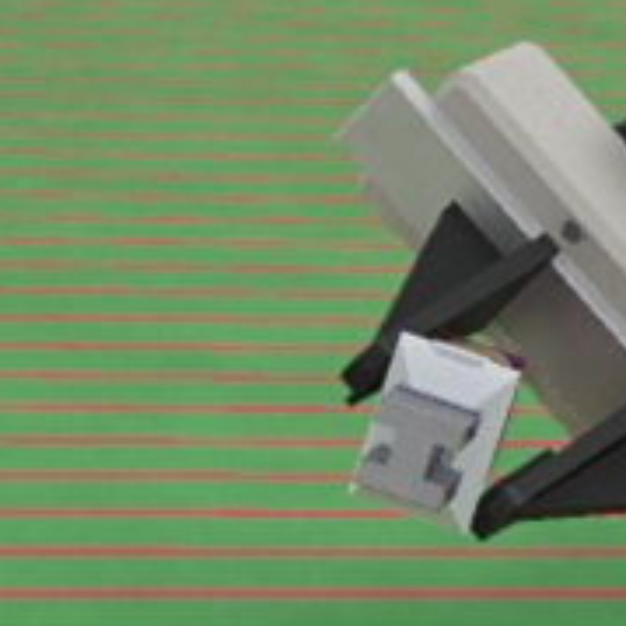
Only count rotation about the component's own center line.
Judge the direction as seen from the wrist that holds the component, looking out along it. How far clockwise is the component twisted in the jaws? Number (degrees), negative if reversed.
+29
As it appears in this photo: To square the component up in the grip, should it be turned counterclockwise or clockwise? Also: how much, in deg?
29° clockwise
